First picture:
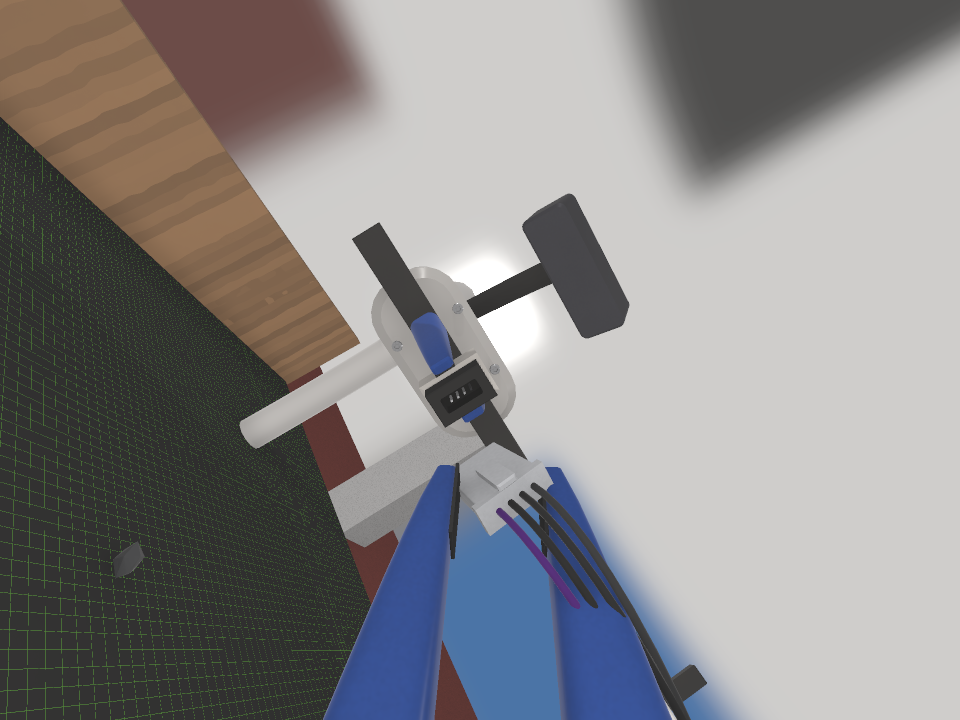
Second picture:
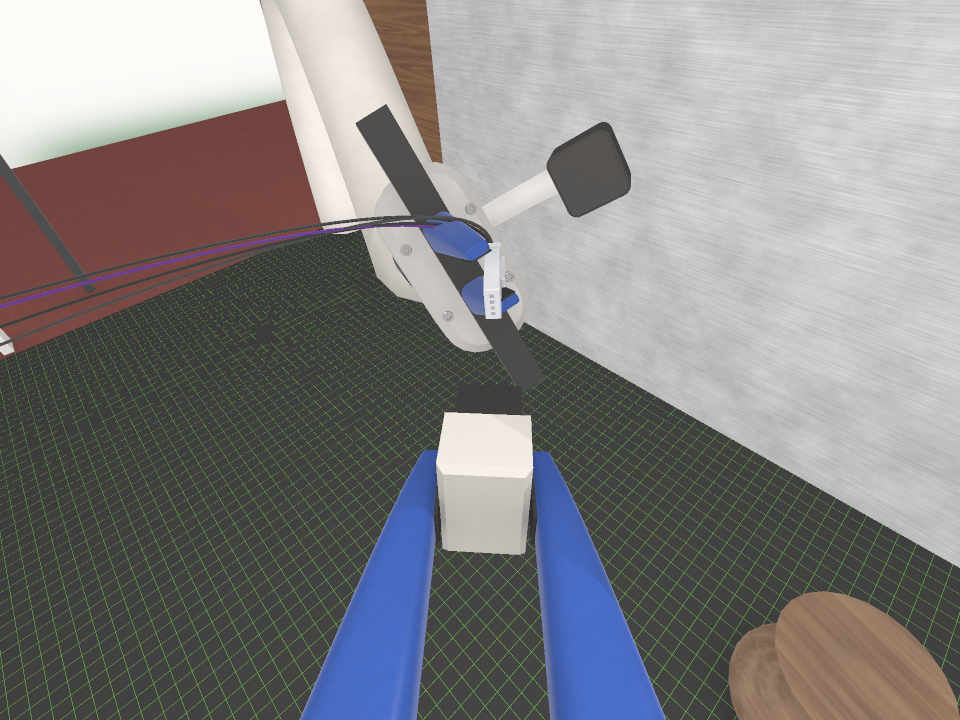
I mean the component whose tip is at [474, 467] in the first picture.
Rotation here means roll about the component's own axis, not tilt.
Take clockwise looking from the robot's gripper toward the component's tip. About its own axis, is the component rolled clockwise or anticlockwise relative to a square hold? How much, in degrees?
30 deg anticlockwise
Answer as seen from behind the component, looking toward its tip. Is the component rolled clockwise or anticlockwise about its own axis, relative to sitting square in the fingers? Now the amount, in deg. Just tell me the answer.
30 deg anticlockwise
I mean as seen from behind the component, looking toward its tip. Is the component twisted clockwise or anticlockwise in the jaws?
Anticlockwise
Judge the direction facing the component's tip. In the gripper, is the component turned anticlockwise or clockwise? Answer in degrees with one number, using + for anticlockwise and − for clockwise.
-30
